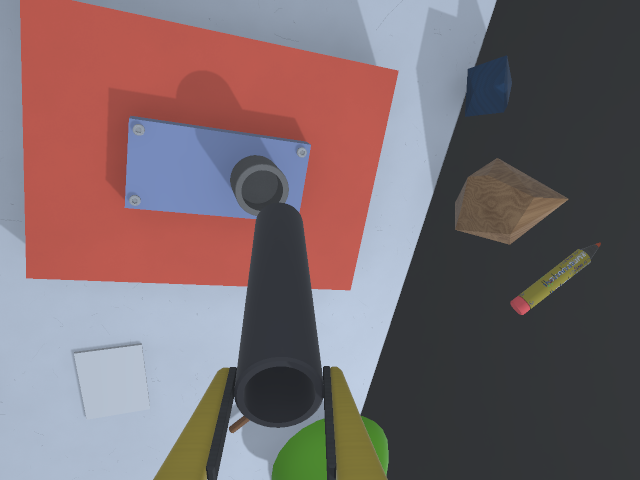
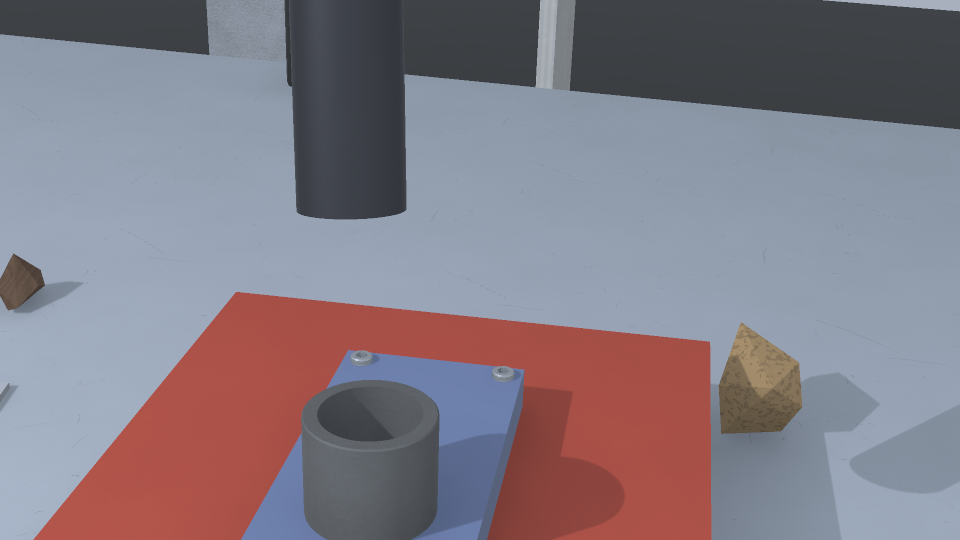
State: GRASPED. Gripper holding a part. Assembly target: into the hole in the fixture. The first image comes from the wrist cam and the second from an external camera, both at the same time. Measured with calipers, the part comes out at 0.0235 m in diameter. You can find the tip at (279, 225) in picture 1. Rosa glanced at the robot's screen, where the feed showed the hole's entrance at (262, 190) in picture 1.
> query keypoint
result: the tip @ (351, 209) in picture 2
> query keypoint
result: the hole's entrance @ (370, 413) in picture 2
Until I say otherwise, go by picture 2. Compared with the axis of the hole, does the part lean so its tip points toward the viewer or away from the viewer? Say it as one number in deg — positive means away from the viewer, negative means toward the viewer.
-12
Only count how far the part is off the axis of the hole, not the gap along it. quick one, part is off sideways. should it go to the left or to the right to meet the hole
to the right
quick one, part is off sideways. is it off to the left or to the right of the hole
to the left
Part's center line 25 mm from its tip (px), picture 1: (279, 245)
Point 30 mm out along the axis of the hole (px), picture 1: (272, 205)
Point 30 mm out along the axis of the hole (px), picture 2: (370, 295)
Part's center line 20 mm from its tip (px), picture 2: (349, 115)
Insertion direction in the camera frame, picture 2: [-0.03, 0.91, 0.41]
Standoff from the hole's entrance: 50.1 mm
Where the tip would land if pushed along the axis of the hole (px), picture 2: (353, 411)
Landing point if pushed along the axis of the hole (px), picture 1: (262, 197)
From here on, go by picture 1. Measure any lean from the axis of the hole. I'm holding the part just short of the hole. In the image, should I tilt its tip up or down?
Down
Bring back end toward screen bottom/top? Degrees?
Toward screen top, 2°
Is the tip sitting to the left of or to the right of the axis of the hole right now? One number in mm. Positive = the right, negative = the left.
-0.4
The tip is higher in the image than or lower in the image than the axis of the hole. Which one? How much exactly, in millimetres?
3.9 mm lower
